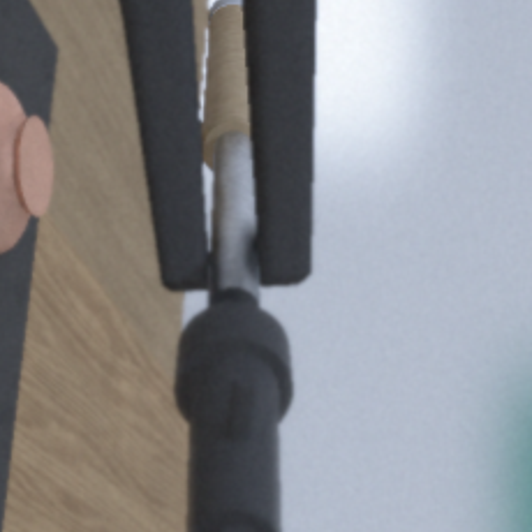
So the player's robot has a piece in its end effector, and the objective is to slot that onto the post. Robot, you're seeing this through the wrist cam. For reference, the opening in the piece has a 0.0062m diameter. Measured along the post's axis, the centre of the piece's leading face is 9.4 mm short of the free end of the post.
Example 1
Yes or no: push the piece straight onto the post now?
Yes. It's lined up and straight, so guide it straight on.
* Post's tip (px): (233, 310)
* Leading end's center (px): (233, 351)
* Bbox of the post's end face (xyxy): [206, 286, 260, 334]
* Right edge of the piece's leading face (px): (290, 350)
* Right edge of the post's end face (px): (260, 310)
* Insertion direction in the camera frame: [-0.03, -0.44, 0.90]
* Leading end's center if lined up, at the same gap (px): (233, 351)
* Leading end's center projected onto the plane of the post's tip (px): (233, 310)
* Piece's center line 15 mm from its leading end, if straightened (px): (233, 427)
